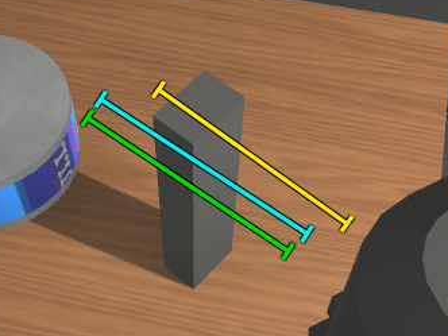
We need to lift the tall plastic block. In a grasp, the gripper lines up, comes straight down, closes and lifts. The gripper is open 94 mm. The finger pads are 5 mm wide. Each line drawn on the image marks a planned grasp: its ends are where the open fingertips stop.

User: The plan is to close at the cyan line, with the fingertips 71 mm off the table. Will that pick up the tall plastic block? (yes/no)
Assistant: yes
